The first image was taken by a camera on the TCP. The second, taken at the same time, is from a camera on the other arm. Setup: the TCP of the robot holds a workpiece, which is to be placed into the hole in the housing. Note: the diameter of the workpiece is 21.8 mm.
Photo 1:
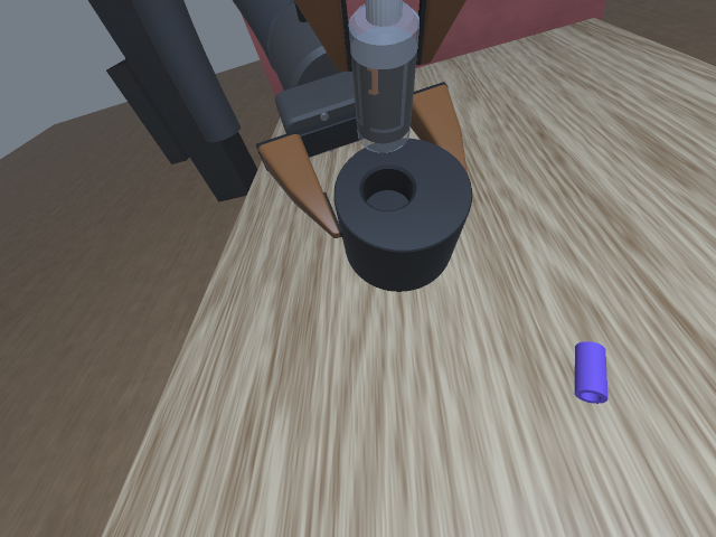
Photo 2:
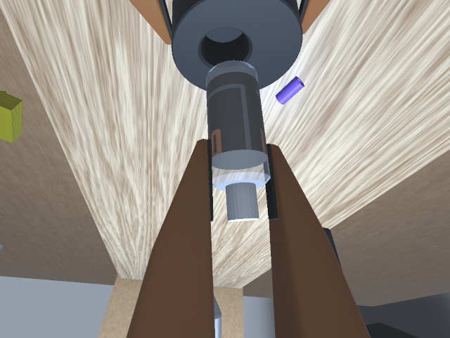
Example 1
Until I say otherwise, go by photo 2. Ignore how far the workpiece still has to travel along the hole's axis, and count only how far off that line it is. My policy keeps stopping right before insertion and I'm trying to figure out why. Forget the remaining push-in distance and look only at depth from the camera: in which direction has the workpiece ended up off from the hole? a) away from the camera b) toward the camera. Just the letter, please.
b

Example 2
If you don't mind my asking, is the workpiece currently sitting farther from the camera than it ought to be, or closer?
closer

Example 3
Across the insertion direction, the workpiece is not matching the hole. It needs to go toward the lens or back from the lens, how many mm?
Back from the lens, 9.5 mm.

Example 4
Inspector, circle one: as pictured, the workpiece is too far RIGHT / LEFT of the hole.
Right
